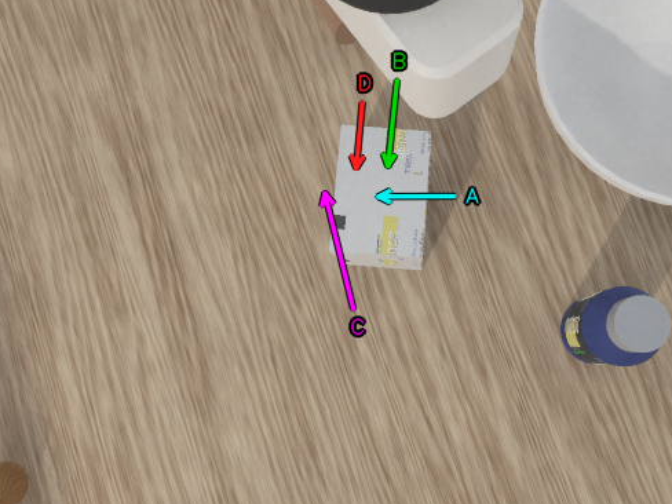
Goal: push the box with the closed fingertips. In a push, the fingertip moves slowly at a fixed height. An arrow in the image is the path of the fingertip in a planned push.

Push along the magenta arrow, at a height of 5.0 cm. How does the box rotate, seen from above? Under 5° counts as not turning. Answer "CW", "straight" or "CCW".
CW
